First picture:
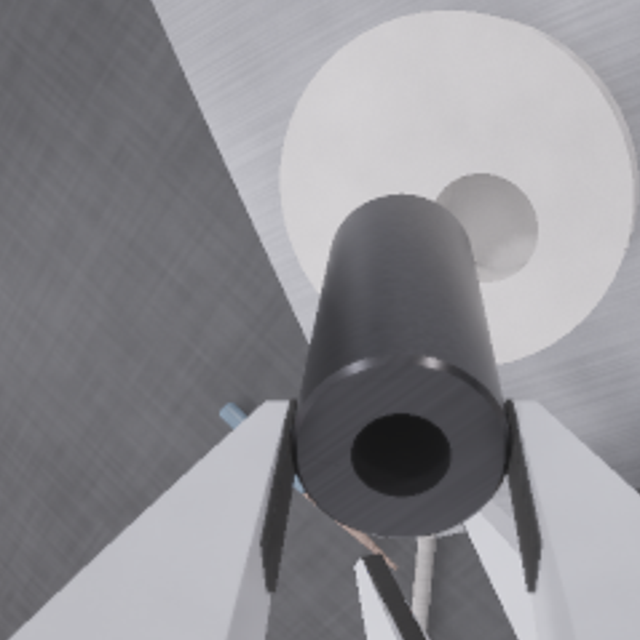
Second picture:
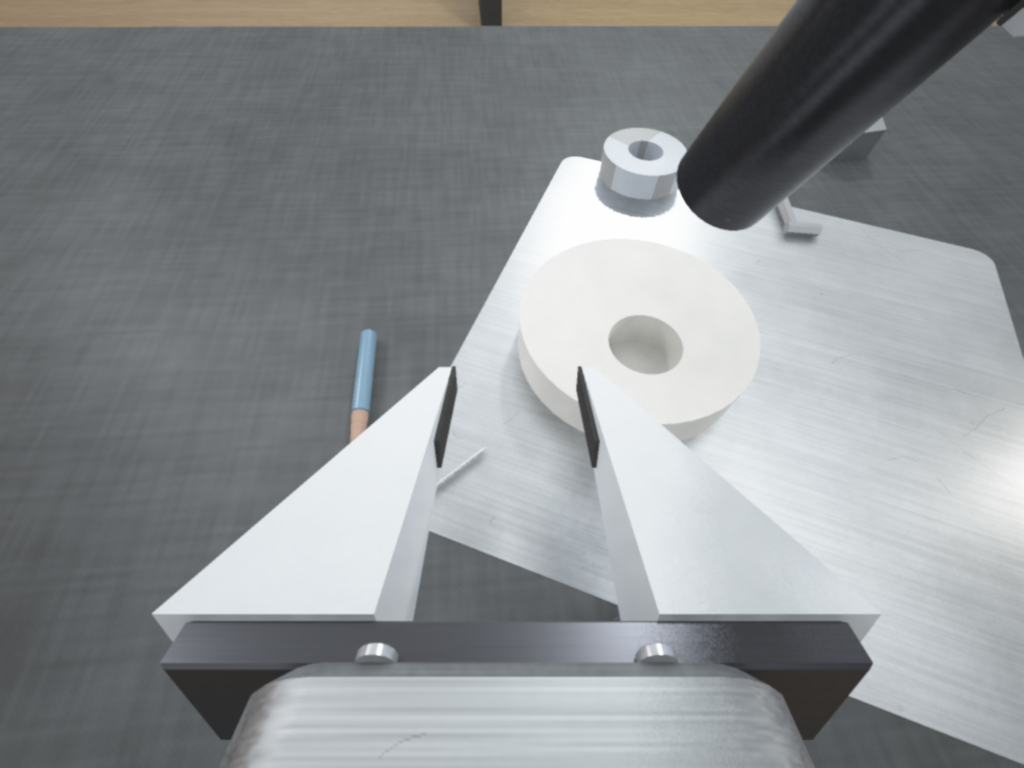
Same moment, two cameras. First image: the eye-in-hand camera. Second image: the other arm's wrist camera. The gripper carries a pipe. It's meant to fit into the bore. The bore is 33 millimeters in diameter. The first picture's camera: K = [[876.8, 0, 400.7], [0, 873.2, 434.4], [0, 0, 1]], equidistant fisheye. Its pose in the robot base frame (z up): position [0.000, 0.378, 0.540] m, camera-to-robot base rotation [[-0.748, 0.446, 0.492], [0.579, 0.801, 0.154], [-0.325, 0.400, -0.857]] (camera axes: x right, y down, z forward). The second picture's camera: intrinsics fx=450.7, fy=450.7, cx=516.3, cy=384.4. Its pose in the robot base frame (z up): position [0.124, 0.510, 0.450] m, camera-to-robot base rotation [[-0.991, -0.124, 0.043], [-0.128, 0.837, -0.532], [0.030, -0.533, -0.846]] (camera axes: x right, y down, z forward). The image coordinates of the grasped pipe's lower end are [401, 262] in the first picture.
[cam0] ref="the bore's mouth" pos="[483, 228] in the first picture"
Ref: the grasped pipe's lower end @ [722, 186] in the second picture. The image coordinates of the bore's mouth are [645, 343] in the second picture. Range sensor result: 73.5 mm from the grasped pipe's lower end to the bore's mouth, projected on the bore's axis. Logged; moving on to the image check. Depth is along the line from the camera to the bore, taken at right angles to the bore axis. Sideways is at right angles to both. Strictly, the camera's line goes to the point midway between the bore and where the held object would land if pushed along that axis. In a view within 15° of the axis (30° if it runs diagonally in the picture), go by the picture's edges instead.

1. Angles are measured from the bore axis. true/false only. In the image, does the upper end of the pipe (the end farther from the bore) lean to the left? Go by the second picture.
false

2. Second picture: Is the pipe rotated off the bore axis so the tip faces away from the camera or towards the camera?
Away

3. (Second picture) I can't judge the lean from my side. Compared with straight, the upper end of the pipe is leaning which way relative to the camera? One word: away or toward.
toward

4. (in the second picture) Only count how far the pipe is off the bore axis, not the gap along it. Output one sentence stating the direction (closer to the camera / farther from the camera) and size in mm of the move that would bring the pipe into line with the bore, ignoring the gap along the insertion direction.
Move it 6.2 mm closer to the camera.

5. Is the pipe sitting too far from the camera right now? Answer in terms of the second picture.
Yes

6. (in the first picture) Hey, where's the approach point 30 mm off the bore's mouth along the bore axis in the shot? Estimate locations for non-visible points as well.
[455, 249]

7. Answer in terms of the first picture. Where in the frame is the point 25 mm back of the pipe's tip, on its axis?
[401, 309]

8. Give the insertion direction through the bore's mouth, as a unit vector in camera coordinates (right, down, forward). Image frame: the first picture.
[0.33, -0.40, 0.86]

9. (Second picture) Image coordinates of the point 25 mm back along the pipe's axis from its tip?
[782, 122]

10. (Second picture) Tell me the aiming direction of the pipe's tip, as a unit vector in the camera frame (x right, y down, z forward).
[-0.17, 0.23, 0.96]

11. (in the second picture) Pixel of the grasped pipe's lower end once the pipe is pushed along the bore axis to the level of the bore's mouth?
[654, 335]

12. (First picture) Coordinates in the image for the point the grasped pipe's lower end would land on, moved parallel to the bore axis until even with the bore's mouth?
[483, 206]
